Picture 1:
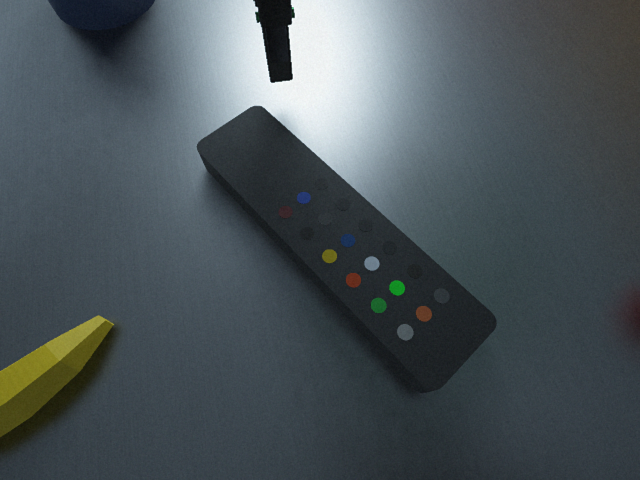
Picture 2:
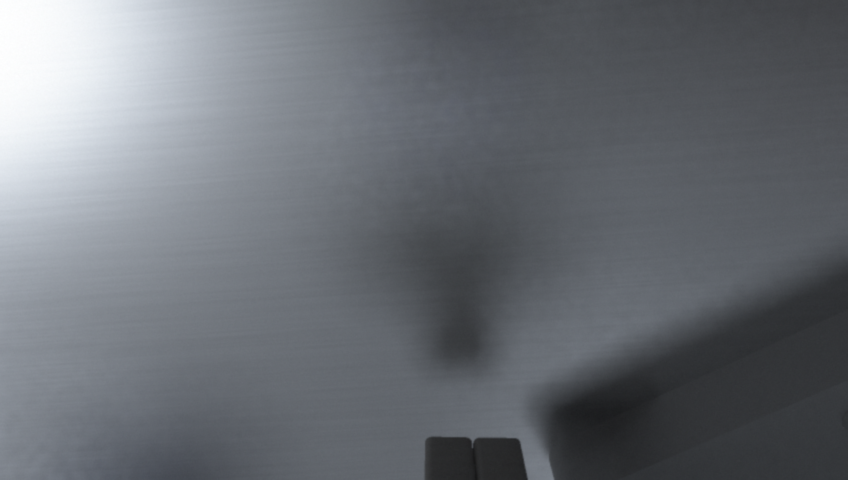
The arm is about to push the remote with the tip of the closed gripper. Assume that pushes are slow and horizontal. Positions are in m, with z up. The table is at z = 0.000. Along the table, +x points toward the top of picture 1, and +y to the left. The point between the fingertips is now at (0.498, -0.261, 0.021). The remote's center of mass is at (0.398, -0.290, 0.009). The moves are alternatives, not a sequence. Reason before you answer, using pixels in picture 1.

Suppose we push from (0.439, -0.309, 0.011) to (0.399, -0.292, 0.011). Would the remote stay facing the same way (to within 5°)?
Center of mass: (330, 232)
Path: (363, 161) to (334, 227)
Looking along the push, its line passes 0.001 m left of the center of mass.
That leaves almost no lever to turn it.
Answer: Yes

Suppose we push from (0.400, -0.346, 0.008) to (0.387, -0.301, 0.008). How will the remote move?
Center of mass: (330, 232)
Path: (438, 229) to (352, 252)
Looking along the push, its line passes 0.013 m left of the center of mass.
Pushing on the left turns it clockwise.
Answer: It slides, and turns clockwise by about 20° (seen from above).

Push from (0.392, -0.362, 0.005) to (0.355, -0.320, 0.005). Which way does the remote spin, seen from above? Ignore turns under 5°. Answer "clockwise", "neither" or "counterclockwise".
Center of mass: (330, 232)
Path: (469, 245) to (394, 318)
Looking along the push, its line passes 0.052 m left of the center of mass.
Pushing on the left turns it clockwise.
Answer: clockwise

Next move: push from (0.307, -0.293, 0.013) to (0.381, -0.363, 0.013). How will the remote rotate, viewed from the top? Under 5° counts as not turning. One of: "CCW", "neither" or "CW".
Center of mass: (330, 232)
Path: (339, 430) to (481, 260)
Looking along the push, its line passes 0.064 m right of the center of mass.
Pushing on the right turns it counterclockwise.
Answer: CCW

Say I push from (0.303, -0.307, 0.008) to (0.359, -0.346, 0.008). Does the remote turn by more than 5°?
Center of mass: (330, 232)
Path: (374, 440) to (450, 307)
Looking along the push, its line passes 0.068 m right of the center of mass.
Pushing on the right turns it counterclockwise.
Answer: Yes

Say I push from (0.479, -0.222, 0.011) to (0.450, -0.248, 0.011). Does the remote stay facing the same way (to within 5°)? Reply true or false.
Center of mass: (330, 232)
Path: (214, 107) to (254, 146)
Looking along the push, its line passes 0.004 m left of the center of mass.
That leaves almost no lever to turn it.
Answer: true
